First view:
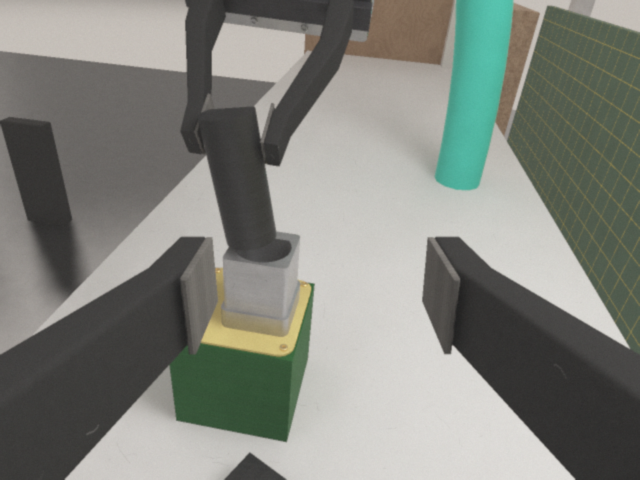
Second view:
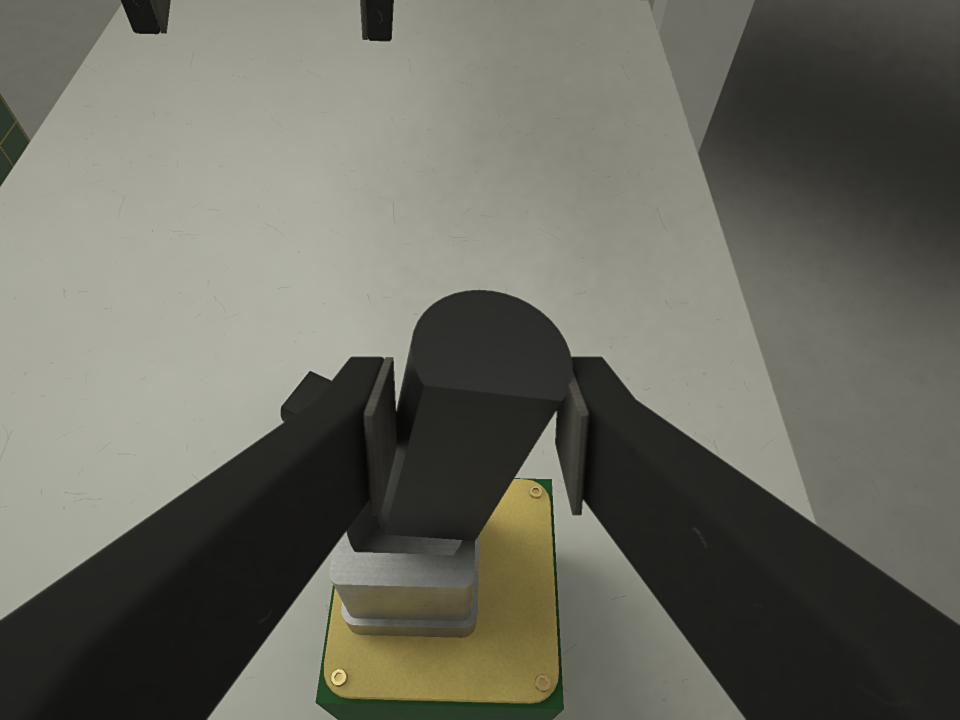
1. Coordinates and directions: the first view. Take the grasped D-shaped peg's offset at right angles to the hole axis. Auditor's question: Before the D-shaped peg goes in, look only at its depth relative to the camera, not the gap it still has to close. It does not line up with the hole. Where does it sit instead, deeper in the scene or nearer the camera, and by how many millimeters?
Deeper in the scene, 1.3 mm
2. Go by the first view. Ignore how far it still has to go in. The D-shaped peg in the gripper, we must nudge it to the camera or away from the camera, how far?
To the camera, 1.3 mm.
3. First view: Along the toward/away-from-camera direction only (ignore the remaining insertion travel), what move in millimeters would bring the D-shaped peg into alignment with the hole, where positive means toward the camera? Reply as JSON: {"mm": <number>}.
{"mm": 1.3}
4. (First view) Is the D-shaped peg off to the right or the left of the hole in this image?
The left
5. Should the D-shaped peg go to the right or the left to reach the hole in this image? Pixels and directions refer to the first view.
The right
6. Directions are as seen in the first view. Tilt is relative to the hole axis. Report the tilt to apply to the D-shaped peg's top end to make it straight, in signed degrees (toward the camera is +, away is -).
+2.9°
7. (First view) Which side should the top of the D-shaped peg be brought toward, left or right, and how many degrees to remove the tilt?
Right, 10.0°
